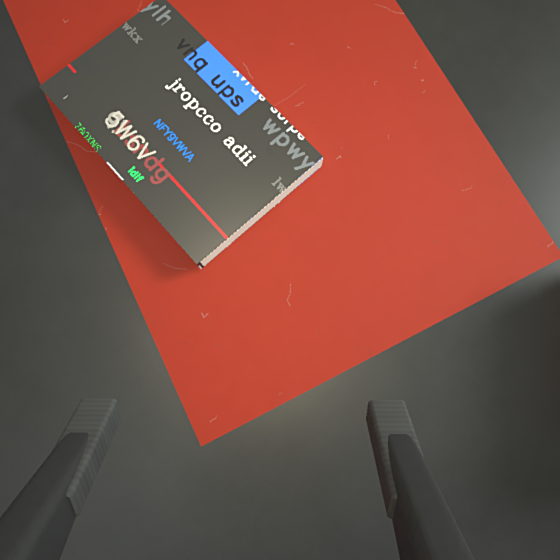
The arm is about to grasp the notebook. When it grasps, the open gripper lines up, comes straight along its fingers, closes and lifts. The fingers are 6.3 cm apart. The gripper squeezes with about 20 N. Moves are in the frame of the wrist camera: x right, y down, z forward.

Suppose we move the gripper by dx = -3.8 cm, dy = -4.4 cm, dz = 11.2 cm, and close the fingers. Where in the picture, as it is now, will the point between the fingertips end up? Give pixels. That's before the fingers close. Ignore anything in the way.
(187, 258)

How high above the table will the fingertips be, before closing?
0.6 cm

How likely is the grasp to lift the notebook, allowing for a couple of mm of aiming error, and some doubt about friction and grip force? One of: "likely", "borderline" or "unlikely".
unlikely

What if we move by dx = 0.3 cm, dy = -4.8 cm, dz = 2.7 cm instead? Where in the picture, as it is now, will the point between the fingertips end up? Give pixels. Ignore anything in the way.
(259, 232)

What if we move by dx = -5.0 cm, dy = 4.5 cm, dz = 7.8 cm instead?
(144, 457)

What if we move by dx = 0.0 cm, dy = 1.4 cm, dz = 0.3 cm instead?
(244, 458)

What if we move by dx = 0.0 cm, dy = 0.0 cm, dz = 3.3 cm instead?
(251, 378)

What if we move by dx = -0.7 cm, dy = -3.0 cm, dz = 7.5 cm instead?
(240, 286)

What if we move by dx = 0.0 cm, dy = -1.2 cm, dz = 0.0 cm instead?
(243, 362)

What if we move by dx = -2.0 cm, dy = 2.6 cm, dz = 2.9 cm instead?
(189, 463)

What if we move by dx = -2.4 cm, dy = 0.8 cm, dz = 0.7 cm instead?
(156, 432)
